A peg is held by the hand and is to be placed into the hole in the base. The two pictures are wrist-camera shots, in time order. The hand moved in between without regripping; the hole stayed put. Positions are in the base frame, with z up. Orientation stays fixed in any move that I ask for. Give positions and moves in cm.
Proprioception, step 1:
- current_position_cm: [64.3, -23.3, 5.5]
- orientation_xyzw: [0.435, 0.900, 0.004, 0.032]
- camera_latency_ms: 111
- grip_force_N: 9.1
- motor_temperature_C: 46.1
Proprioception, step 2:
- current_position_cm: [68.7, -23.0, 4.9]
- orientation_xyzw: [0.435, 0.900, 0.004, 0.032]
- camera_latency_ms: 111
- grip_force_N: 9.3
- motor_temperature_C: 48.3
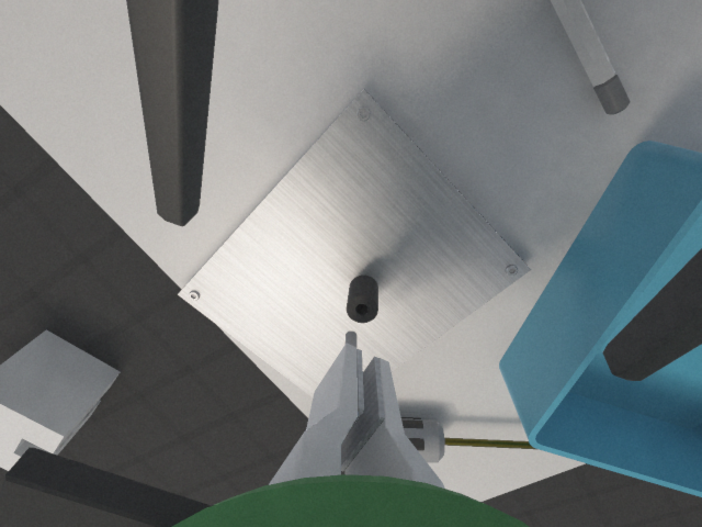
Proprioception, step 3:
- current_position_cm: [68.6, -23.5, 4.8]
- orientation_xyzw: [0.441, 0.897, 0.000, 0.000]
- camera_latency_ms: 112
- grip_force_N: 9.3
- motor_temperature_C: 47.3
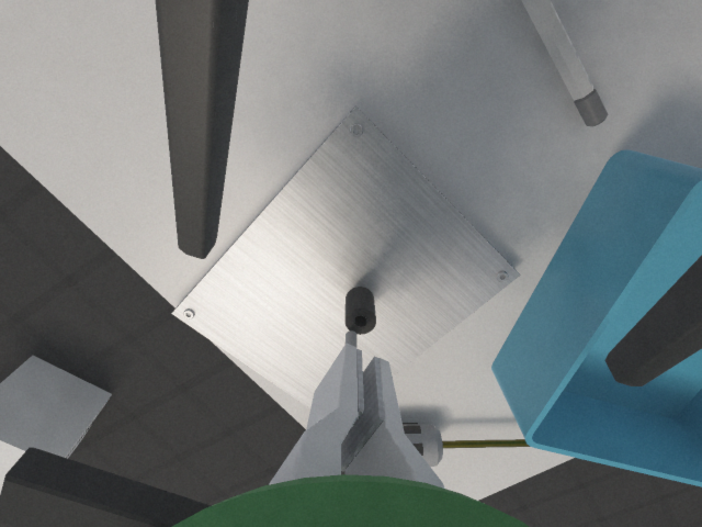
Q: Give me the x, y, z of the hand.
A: [68.6, -23.5, 4.8]
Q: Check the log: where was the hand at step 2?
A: [68.7, -23.0, 4.9]
